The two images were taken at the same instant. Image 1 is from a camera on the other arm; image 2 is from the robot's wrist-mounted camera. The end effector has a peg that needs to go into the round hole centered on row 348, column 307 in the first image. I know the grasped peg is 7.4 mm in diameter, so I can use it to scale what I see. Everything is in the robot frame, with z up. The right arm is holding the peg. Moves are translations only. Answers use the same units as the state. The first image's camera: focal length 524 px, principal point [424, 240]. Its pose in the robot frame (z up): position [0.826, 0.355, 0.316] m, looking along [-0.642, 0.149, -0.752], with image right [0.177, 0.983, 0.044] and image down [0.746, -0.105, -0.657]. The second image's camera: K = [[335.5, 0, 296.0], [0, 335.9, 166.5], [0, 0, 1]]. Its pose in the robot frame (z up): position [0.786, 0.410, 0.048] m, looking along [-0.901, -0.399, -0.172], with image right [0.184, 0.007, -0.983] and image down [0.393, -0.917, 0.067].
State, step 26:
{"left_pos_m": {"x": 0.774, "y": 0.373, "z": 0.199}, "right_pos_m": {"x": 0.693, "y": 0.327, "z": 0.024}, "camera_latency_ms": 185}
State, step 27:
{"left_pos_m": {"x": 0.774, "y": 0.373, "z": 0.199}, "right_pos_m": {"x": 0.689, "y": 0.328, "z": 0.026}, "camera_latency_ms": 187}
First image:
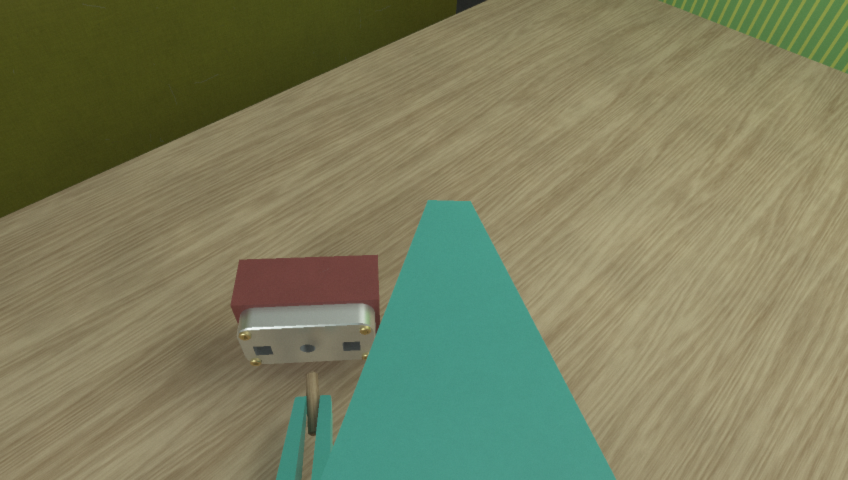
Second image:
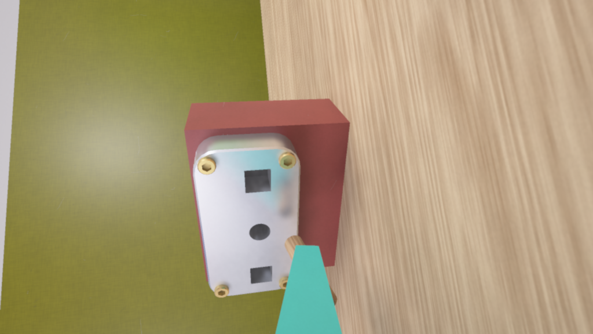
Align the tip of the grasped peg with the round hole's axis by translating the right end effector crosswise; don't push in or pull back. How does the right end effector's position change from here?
{"x": 0.000, "y": -0.001, "z": 0.012}
